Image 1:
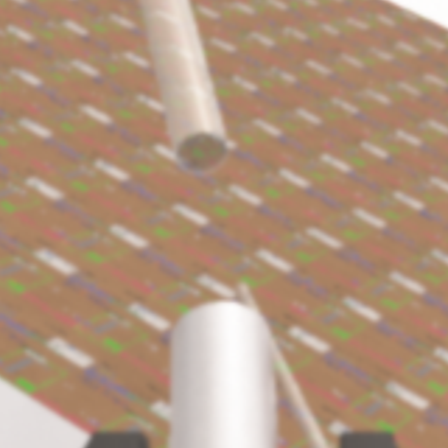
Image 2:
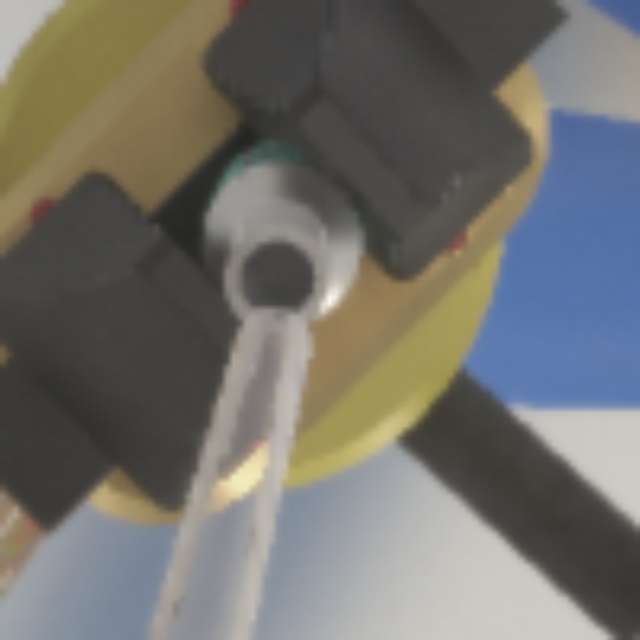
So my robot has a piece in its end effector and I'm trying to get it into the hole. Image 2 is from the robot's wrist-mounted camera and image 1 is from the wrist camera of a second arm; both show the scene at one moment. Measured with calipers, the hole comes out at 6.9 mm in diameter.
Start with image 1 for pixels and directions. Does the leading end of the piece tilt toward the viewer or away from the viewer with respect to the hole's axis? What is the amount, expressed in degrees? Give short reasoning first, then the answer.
Leading end at (201, 153)
20 mm back along its center line: (177, 54)
If it were straight, that would be at (200, 61)
The difference has a component of 8.6 px toward the viewer
At about 7.32 px/mm, that's 8.6 / 7.32 = 1.2 mm
Its back end leans asin(1.2 / 20) = 3° that way, so its leading end points away from the viewer
=> Away, 3°

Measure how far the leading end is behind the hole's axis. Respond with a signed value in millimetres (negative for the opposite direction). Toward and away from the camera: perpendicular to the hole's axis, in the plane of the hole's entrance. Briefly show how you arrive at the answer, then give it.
Leading end at (201, 153), hole at (221, 340)
Gap along the axis ≈ 29.7 mm
Pushed straight in, it lands at (204, 329)
Its miss has a component of 12.0 px toward the viewer
Scale that way ≈ 7.78 px/mm
Offset = 12.0 / 7.78 = 1.5 mm
=> -1.5
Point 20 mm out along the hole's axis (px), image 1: (217, 216)
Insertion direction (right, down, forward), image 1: [0.09, 0.70, -0.71]
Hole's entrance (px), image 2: (277, 279)
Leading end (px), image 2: (273, 343)
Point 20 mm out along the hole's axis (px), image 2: (274, 303)
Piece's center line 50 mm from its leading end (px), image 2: (223, 544)
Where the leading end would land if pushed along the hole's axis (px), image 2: (277, 304)

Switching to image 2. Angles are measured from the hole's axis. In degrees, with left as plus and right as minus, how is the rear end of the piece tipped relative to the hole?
+3°

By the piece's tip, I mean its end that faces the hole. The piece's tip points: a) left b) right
b
